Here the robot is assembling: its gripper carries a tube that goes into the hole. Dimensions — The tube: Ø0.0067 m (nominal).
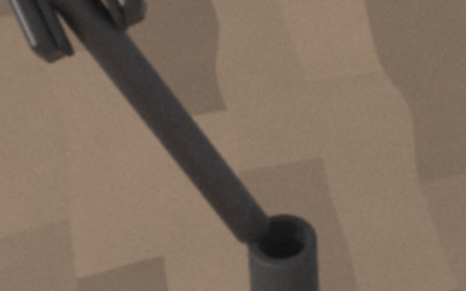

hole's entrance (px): x=281, y=239
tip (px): x=252, y=227
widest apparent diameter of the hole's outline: 51 px
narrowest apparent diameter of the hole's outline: 39 px
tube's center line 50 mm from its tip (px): x=132, y=73
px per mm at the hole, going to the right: 5.7
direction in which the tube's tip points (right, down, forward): [0.27, 0.60, 0.75]
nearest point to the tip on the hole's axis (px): x=281, y=234
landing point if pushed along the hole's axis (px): x=252, y=232
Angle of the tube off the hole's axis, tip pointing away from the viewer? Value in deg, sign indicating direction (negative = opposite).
5
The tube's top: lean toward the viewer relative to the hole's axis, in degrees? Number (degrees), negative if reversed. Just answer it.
5
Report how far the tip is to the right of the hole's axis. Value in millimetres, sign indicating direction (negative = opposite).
-5.0
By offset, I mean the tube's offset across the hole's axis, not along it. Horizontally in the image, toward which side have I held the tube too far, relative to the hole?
The left.
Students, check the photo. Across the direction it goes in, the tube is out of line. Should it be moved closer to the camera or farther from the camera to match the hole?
Closer
